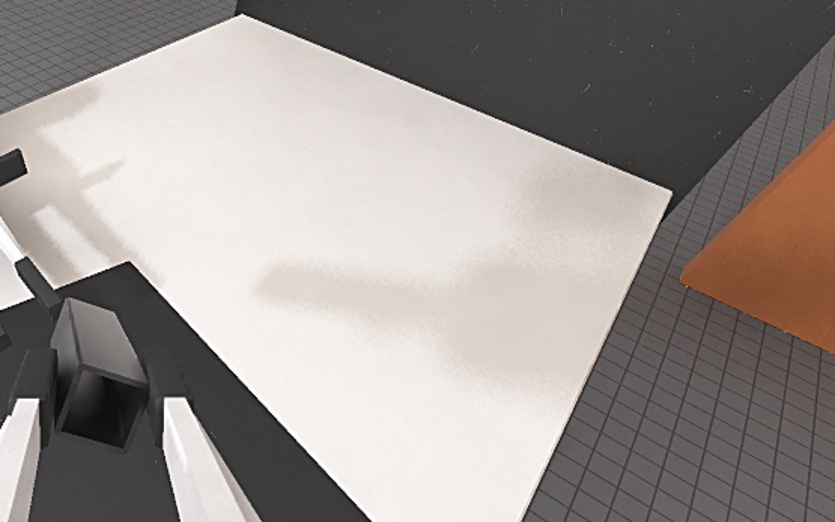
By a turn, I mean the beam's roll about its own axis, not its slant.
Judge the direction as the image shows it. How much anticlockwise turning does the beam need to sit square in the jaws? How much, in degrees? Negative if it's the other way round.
20

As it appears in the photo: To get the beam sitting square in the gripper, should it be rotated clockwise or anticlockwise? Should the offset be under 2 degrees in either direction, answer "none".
anticlockwise
